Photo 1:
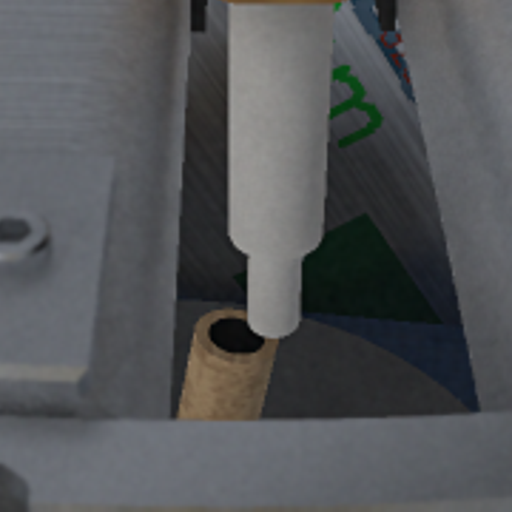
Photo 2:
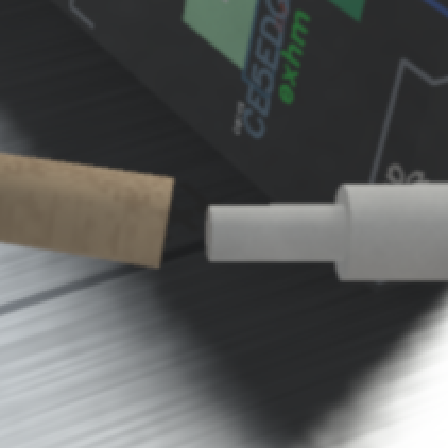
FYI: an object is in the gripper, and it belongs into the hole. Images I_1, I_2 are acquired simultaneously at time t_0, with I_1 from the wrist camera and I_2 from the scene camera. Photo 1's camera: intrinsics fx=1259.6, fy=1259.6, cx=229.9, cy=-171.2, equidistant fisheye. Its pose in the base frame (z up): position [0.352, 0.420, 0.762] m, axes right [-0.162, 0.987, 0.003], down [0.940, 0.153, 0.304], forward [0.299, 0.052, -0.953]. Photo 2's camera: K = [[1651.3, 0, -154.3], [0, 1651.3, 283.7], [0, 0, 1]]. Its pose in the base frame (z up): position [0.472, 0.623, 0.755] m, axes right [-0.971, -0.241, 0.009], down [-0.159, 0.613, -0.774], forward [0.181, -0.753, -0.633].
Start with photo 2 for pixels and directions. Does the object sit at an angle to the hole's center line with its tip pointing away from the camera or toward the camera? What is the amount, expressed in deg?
Toward, 5 deg
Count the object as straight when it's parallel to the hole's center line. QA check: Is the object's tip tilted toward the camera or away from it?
The tip is tilted 5° toward the camera.
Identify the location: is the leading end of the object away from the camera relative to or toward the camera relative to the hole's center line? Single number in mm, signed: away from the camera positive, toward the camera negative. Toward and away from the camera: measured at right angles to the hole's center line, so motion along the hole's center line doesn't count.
-4.9
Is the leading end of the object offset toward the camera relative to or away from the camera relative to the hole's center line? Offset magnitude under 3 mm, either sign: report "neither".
Toward
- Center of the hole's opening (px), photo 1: (236, 335)
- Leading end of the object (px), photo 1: (273, 321)
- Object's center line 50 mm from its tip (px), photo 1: (281, 18)
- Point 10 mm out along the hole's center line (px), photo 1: (248, 283)
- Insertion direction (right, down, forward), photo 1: [-0.16, 0.94, 0.30]
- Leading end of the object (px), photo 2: (209, 233)
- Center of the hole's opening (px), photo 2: (166, 223)
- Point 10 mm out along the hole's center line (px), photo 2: (241, 234)
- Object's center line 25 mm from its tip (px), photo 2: (405, 232)
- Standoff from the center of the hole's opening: 5.7 mm
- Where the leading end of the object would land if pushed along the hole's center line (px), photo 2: (165, 227)
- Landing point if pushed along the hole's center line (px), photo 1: (266, 350)
